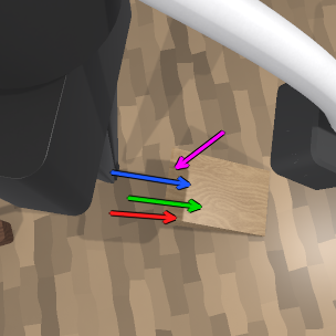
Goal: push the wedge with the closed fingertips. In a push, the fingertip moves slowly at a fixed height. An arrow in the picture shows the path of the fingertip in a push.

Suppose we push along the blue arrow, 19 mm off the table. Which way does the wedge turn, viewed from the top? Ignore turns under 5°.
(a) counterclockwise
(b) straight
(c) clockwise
b
